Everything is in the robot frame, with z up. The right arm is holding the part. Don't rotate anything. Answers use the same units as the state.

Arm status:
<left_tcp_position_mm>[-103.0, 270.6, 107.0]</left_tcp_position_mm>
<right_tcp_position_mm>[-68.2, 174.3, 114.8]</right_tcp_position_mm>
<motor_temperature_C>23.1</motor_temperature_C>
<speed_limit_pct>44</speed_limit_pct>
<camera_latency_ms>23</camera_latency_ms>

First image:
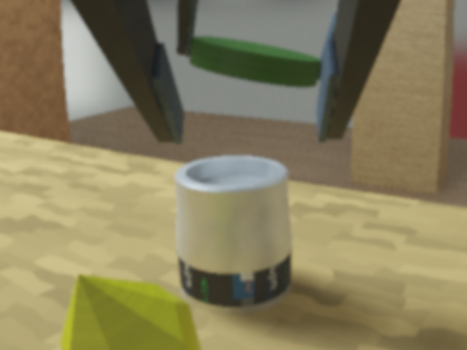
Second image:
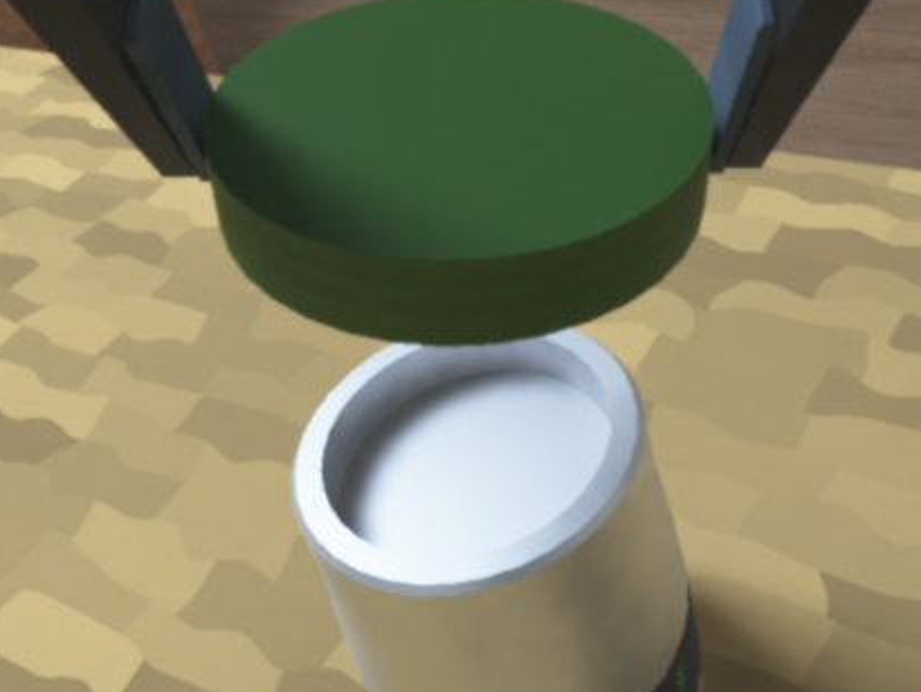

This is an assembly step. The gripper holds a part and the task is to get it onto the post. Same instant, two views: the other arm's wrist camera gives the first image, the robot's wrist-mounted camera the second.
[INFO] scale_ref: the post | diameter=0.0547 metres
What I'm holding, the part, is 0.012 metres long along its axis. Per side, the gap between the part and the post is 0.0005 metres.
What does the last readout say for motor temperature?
23.1 C
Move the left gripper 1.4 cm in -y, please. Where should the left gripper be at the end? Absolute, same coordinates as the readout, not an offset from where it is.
[-103.0, 256.6, 107.0]
